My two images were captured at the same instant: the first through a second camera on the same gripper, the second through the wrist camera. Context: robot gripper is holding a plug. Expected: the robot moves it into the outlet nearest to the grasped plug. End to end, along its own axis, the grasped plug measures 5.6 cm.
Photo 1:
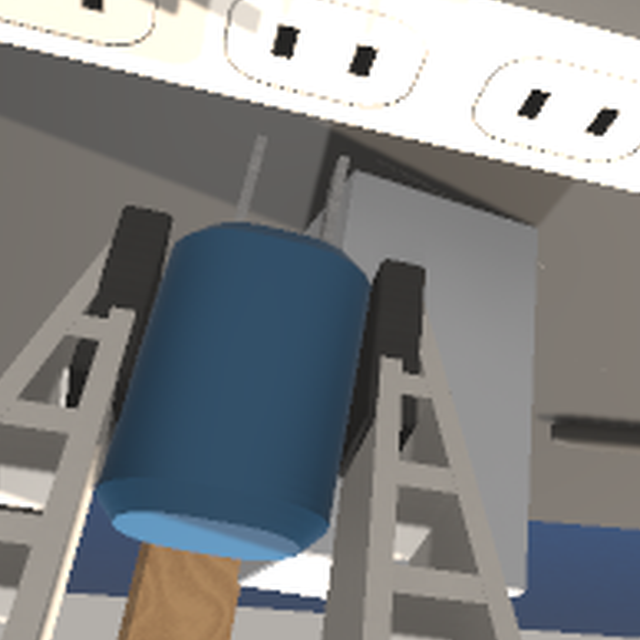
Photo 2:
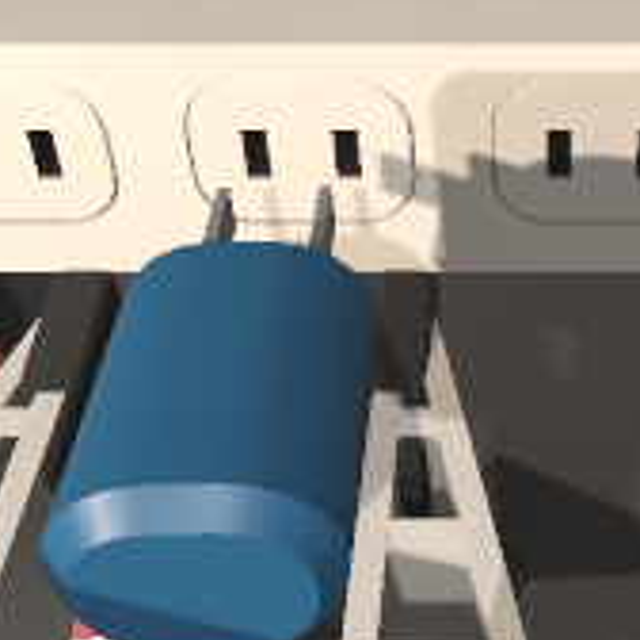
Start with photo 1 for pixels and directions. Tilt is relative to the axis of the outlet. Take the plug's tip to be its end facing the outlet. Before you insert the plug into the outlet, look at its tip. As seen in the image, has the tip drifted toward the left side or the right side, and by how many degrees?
The right side, 1.9 degrees
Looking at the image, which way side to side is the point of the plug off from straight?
Right
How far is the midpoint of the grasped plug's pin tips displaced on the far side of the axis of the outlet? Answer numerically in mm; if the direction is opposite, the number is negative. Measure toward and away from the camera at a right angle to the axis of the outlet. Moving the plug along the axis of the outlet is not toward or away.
4.7
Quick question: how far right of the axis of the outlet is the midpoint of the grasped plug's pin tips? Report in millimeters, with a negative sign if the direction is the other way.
-0.4
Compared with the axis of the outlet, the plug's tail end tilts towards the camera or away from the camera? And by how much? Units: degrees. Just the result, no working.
towards, 0.2°
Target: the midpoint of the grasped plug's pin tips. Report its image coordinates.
(300, 155)
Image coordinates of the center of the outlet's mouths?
(324, 51)
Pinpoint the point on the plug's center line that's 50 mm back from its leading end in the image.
(219, 488)
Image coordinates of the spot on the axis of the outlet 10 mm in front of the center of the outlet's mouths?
(314, 101)
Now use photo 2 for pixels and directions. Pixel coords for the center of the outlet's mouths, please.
(301, 154)
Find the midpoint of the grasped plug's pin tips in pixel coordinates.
(277, 205)
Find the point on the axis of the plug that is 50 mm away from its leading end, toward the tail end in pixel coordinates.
(205, 540)
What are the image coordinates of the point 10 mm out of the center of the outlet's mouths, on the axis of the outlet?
(290, 199)
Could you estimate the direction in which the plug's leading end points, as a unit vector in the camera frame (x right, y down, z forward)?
[-0.03, -0.56, 0.83]
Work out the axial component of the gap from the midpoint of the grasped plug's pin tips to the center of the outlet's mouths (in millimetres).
17.0 mm
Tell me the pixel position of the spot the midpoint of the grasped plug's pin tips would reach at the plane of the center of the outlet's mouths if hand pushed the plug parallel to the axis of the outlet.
(298, 127)
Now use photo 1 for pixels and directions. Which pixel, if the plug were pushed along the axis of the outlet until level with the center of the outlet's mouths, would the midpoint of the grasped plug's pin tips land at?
(318, 68)
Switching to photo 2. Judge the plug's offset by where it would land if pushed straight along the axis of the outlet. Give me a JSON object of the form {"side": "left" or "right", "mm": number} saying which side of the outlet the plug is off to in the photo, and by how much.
{"side": "left", "mm": 1.4}
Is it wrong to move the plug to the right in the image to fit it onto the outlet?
No
